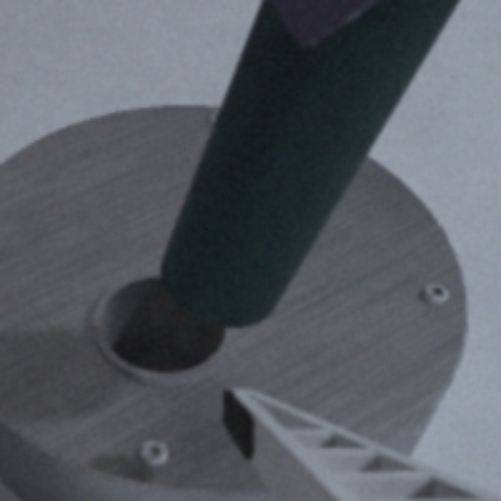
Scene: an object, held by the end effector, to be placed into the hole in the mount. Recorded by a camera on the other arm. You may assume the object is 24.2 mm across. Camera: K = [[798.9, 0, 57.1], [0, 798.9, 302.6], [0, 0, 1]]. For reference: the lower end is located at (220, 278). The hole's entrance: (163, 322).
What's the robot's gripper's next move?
Tilt the object's top 12.2 degrees to the left, pivoting on its lower end. Shift the object 11.0 mm to the left and 9.2 mm further from the camera. Then guide it straight in.
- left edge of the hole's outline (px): (101, 315)
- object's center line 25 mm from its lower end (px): (264, 187)
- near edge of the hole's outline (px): (156, 372)
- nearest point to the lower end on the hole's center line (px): (168, 240)
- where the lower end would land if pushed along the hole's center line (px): (208, 359)
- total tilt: 12.2 degrees
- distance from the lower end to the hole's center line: 14.3 mm
